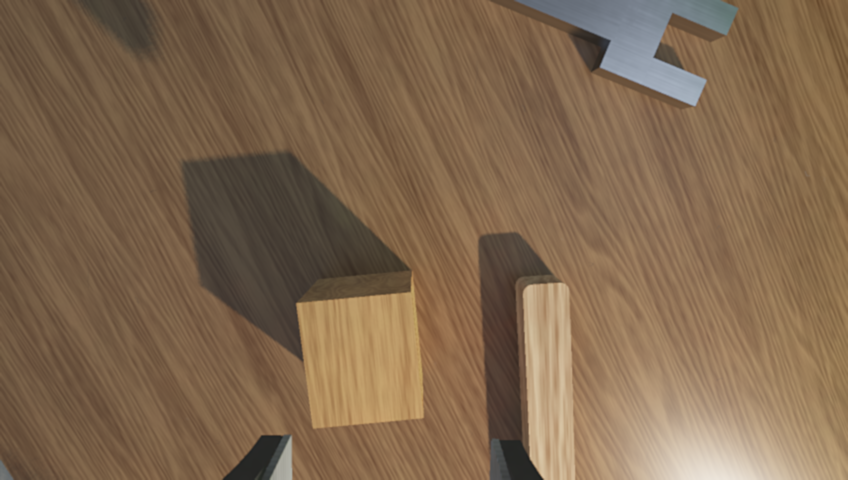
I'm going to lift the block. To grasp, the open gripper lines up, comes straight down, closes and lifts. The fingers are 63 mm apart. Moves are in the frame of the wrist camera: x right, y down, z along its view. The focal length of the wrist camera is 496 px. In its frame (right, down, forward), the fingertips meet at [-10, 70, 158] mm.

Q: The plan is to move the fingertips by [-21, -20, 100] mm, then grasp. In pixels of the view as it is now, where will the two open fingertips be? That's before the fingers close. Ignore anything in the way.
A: [302, 333] and [423, 336]

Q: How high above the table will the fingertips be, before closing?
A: 8 mm

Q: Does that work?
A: Yes
